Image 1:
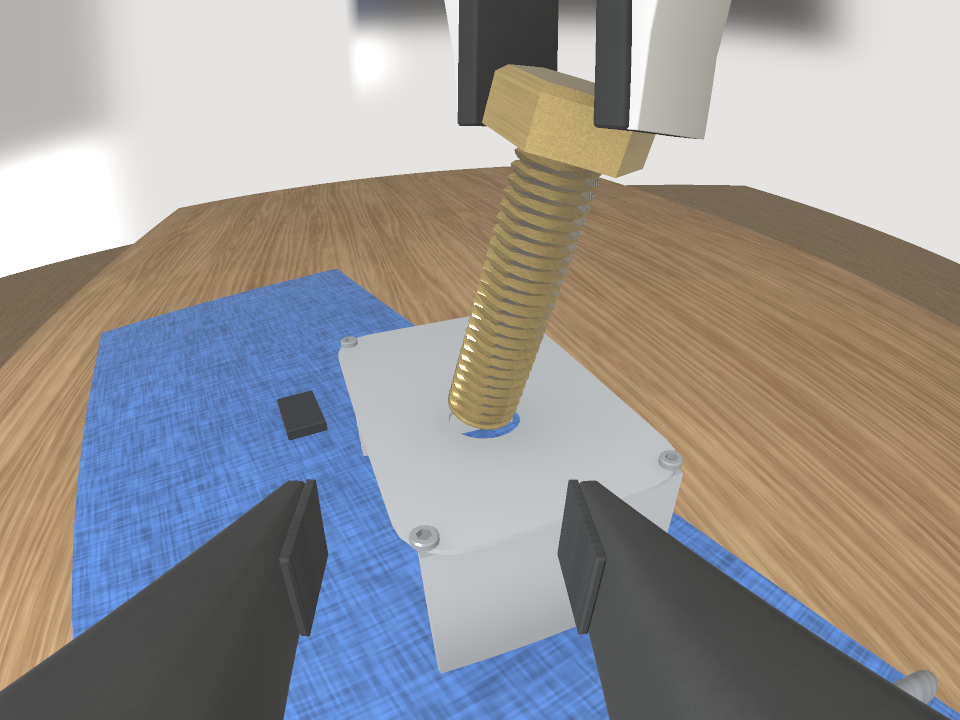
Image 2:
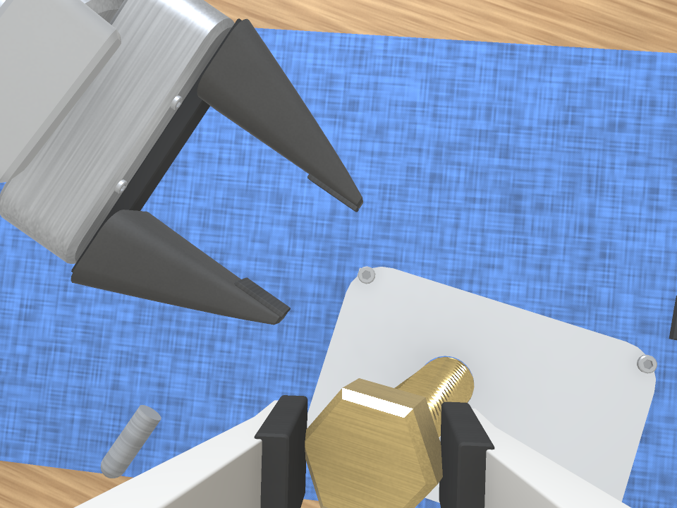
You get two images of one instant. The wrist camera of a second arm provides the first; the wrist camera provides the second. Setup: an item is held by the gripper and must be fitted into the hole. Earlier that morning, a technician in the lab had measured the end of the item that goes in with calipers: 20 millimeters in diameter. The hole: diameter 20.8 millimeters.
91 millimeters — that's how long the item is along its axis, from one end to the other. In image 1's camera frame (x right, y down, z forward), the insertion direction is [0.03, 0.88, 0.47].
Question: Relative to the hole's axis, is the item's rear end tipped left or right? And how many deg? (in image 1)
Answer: 14.8 deg right
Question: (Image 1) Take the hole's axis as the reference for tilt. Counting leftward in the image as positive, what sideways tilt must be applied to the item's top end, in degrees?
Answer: 14.8°
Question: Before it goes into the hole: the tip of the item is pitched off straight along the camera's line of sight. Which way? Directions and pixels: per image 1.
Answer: Away from the lens
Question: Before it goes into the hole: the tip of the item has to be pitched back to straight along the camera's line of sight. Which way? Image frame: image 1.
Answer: Toward the lens
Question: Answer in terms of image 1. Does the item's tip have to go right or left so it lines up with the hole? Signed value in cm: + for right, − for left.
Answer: 0.1
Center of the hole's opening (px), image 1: [484, 417]
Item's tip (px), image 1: [480, 406]
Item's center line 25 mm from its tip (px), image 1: [503, 337]
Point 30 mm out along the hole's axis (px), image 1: [481, 322]
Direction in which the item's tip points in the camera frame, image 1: [-0.23, 0.76, 0.60]
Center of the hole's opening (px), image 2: [445, 384]
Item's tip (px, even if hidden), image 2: [447, 382]
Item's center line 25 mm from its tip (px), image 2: [430, 398]
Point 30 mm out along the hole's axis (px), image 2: [452, 396]
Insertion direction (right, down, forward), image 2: [0.09, 0.07, 0.99]
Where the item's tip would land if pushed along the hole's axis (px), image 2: [447, 381]
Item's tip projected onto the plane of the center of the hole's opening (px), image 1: [481, 417]
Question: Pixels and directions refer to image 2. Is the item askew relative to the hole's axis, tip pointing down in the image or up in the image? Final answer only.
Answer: Up
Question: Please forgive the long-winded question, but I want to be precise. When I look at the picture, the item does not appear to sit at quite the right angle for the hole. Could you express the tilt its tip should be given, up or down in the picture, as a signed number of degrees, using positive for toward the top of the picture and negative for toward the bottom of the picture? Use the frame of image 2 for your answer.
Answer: -5.3°
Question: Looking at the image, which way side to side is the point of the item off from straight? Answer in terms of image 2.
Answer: Right
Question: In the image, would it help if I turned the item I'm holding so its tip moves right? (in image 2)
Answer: No
